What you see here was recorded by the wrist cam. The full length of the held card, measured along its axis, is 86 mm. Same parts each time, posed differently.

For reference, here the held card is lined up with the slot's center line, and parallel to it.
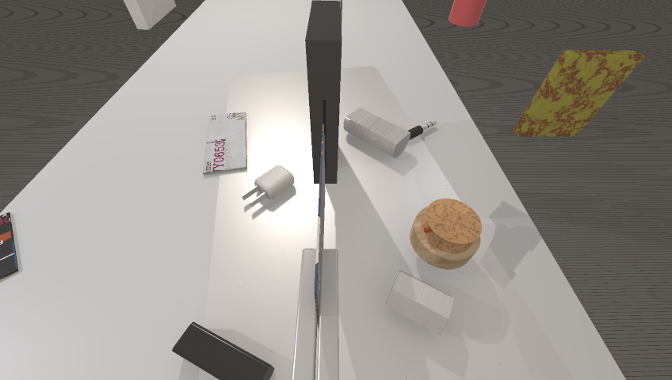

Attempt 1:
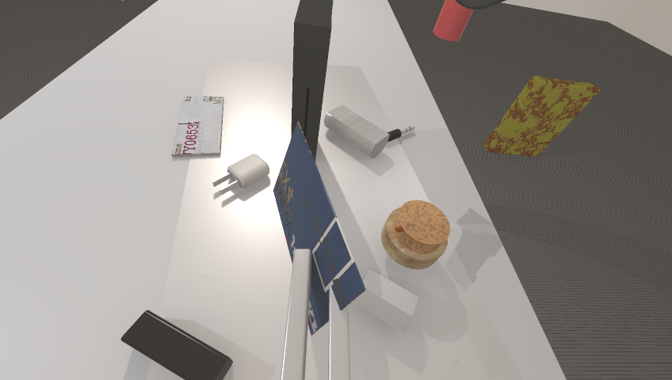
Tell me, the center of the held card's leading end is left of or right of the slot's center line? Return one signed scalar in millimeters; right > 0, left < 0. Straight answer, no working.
-9.5
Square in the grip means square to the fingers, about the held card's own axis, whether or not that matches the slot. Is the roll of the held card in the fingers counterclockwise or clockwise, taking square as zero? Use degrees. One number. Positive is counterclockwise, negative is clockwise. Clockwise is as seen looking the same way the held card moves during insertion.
-22.3
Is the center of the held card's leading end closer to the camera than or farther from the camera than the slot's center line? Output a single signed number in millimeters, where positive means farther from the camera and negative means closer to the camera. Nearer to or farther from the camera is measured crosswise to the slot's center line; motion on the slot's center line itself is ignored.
3.0
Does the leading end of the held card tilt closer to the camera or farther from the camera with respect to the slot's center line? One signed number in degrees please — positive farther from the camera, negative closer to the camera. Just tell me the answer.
-1.1
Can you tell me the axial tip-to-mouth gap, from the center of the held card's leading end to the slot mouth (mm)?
28.3 mm

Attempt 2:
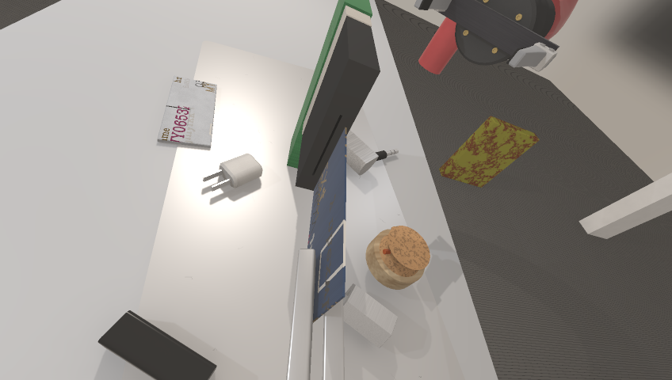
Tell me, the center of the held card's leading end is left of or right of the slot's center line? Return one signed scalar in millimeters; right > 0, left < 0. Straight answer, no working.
2.1
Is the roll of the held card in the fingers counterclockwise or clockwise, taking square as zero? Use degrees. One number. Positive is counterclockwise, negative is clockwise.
-19.7
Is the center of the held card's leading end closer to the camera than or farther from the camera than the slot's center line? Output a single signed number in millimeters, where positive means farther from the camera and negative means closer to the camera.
-6.9
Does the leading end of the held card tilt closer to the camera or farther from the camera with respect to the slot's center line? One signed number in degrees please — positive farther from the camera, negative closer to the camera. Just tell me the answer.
-0.2
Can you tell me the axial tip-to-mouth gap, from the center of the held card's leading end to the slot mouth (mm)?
20.0 mm

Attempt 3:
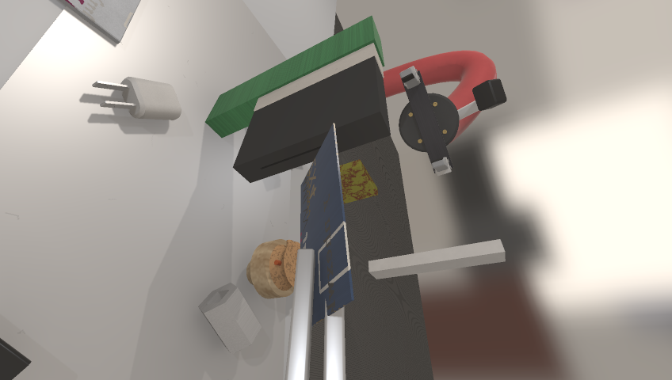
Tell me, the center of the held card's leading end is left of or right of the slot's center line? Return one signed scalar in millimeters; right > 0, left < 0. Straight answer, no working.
12.1
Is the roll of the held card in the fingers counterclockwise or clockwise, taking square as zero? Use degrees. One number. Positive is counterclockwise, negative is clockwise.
-22.2
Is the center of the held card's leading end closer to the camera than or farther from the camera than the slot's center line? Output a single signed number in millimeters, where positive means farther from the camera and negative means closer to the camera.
-10.8
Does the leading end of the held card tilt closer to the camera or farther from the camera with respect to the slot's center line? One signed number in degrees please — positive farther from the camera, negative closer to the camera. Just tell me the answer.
-0.6
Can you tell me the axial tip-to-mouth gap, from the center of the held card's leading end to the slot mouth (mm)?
9.5 mm

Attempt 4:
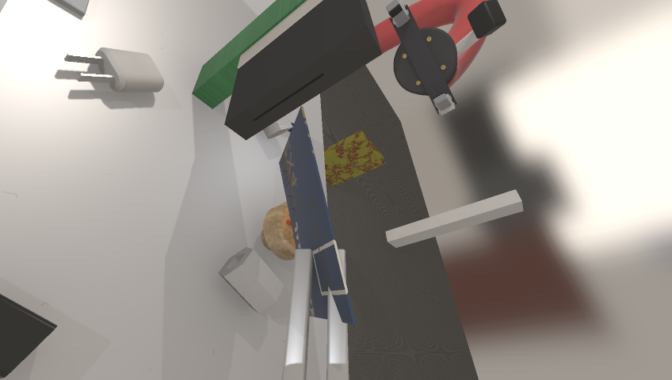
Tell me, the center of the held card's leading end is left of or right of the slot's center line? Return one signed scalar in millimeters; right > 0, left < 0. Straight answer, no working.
2.8
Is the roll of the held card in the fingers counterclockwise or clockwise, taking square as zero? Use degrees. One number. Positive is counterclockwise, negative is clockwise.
-20.1
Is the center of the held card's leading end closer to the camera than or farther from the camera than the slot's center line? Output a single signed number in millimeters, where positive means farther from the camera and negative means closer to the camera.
-2.9
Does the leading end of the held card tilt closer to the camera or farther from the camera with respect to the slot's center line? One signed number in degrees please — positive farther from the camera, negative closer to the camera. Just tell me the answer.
-15.5
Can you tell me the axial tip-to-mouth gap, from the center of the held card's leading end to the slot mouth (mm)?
35.3 mm
